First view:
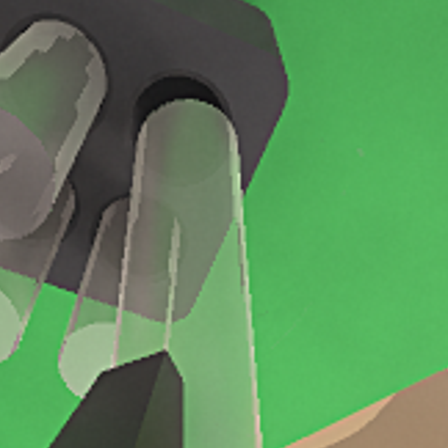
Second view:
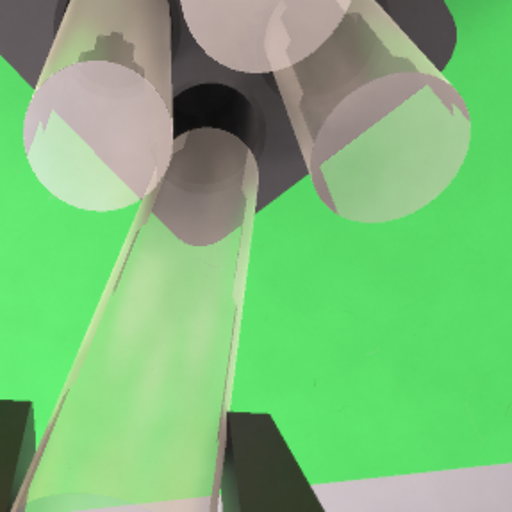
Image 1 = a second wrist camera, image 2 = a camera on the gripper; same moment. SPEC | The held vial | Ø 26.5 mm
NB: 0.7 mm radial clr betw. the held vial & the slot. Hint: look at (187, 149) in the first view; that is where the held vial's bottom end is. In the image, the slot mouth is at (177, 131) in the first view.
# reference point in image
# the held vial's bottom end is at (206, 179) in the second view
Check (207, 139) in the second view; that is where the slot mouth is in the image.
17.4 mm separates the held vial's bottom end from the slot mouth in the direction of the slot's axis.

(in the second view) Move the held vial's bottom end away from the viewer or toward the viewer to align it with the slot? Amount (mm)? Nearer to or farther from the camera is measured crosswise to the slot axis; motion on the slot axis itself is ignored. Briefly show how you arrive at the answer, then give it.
The second view: tip at (206, 179), slot at (207, 139)
The first view: tip at (187, 149), slot at (177, 131)
Let g be the gap along the axis, d the offset away from the second view's camera, and s the offset to the right in the second view
s ≈ -1.3 mm
In the second view it looks 9.5 mm out along the axis: 0.37 g + 0.93 d + 0.01 s = 9.5
In the first view it looks 3.8 mm out along the axis: 0.3 g - 0.69 d - 0.66 s = 3.8
Solving: g = 17.4 mm, d = 3.3 mm
Answer: Toward, 3.3 mm
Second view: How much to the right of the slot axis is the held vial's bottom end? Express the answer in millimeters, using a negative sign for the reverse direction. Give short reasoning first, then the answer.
Tip at (206, 179), slot at (207, 139)
Gap along the axis ≈ 17.4 mm
Pushed straight in, it lands at (203, 151)
Its miss has a component of 4.9 px to the left
Scale that way ≈ 3.69 px/mm
Offset = 4.9 / 3.69 = 1.3 mm
Answer: -1.3
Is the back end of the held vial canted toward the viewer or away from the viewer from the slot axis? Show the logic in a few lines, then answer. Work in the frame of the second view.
If it were straight, the held vial would be seen about 25° from end-on
It's seen about 22° from end-on
Its back end leans 25 - 22 = 3° toward the viewer, so its tip points away from the viewer
Answer: Toward
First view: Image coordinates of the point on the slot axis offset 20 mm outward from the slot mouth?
(173, 156)
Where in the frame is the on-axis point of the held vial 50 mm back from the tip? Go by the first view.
(185, 266)
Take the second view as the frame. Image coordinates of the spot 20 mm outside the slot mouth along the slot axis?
(210, 170)
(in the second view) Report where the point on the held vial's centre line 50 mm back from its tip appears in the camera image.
(181, 273)
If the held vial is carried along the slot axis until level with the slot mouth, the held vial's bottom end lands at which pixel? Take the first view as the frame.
(189, 128)
